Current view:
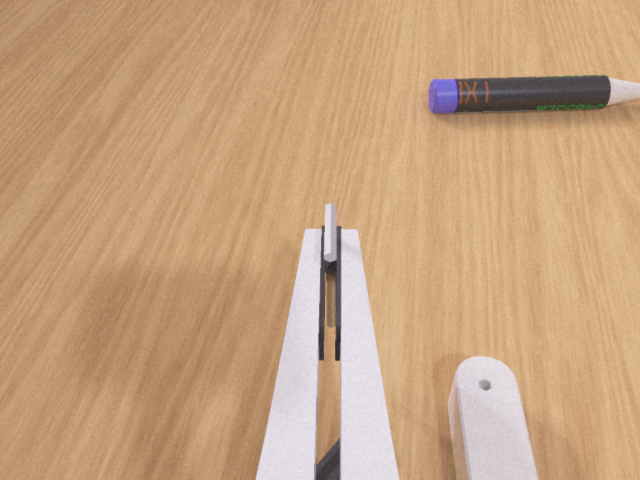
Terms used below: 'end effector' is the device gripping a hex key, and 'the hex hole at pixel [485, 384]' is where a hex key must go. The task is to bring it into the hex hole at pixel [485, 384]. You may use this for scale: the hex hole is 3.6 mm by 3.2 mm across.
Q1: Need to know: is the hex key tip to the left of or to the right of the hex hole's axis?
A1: left
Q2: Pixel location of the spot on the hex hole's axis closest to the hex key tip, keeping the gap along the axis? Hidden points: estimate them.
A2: (486, 381)
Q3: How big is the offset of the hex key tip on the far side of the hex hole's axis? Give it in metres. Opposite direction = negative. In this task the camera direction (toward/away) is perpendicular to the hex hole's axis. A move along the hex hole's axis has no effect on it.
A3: 0.009
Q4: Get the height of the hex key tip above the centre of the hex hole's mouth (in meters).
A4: 0.002 m
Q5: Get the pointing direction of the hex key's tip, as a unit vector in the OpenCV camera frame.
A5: [0.02, 0.71, 0.70]
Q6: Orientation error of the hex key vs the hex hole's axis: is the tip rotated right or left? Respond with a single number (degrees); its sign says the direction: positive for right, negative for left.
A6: 1
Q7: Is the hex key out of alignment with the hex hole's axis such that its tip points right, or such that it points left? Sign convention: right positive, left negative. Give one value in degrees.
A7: 1
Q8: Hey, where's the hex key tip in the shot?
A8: (331, 324)
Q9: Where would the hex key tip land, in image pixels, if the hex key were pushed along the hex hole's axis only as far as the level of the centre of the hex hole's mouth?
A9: (331, 327)
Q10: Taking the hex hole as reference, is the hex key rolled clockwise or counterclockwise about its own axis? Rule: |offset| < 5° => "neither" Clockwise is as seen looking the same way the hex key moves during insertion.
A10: neither
